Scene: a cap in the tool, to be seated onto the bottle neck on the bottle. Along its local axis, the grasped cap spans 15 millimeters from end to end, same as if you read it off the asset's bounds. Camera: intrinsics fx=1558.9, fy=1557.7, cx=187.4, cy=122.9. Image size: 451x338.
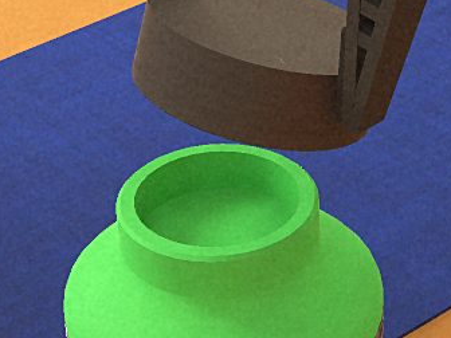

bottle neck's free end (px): [217, 196]
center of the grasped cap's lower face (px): [250, 96]
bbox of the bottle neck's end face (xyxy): [120, 143, 314, 255]
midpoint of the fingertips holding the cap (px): [260, 58]
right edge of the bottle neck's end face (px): [314, 192]
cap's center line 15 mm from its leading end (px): [269, 23]
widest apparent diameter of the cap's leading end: 244 px
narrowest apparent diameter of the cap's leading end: 90 px
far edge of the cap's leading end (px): [242, 51]
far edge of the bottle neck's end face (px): [215, 144]
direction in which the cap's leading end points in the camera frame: [-0.21, 0.89, 0.39]
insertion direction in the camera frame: [0.06, 0.85, 0.53]
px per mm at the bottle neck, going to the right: 4.9
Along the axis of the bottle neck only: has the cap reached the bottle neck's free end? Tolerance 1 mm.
no
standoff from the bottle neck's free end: 29.0 mm
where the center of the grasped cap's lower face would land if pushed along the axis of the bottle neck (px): [256, 219]
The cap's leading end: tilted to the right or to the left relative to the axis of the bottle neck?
left
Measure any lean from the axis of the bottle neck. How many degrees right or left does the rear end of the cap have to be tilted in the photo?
16° left.
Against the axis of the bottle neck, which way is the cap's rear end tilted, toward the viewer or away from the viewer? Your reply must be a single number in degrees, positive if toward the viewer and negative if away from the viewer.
-8
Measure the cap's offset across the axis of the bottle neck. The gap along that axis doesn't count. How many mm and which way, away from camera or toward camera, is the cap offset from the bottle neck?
8.6 mm toward the camera.
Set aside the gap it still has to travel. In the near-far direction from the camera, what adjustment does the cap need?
Move it farther from the camera.
